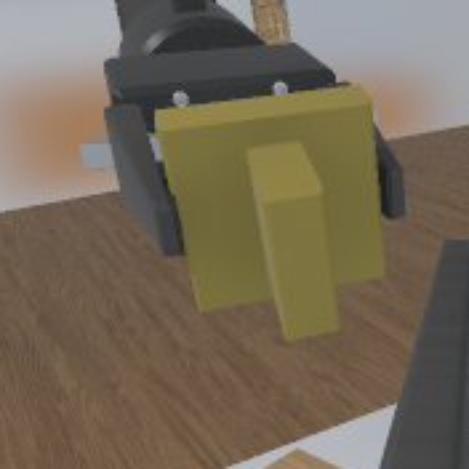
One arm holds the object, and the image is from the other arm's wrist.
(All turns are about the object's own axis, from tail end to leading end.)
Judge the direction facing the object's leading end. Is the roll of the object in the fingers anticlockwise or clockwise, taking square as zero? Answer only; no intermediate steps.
Anticlockwise

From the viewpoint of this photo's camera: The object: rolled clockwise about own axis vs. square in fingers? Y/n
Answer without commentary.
No

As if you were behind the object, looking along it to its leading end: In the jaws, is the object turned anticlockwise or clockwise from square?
Clockwise
